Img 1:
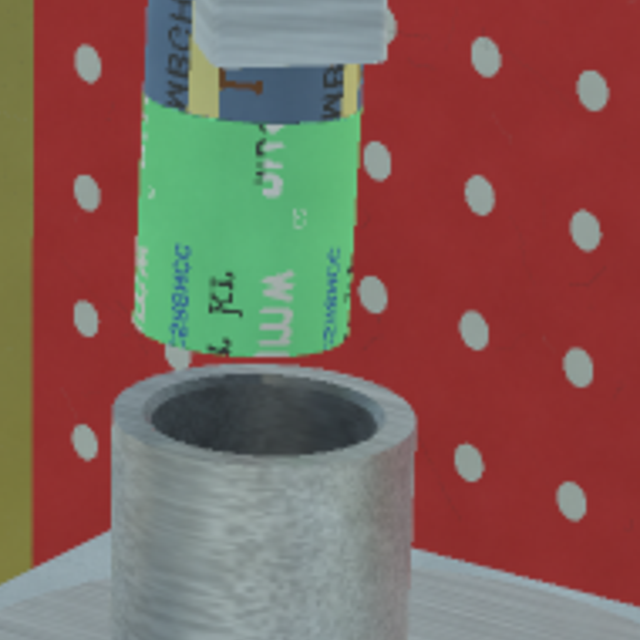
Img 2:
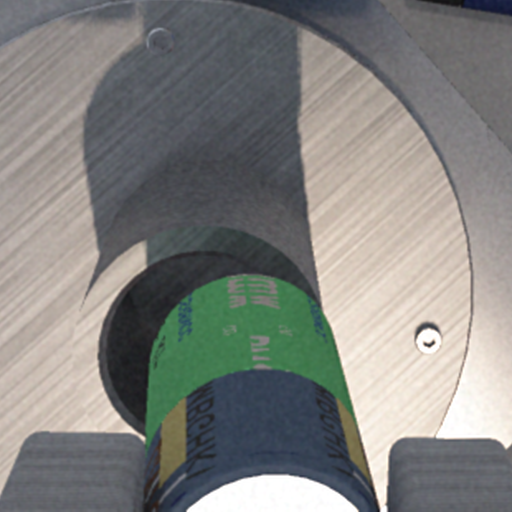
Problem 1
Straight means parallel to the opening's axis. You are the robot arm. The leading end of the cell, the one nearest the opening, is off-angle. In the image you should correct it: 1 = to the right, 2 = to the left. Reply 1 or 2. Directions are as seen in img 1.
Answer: 1

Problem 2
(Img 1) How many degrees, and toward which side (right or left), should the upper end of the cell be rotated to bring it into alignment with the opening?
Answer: 2° to the left

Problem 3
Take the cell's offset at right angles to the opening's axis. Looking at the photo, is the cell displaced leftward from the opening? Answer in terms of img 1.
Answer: Yes

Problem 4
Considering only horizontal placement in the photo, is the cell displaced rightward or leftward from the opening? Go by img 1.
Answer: It's displaced leftward.

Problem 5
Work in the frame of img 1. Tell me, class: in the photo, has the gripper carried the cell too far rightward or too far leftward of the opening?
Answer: It has carried it too far leftward.

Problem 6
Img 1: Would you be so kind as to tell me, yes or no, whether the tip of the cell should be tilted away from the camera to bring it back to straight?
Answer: Yes

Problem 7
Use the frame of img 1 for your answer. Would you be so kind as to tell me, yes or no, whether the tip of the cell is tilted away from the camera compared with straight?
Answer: No

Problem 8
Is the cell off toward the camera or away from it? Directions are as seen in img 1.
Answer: away
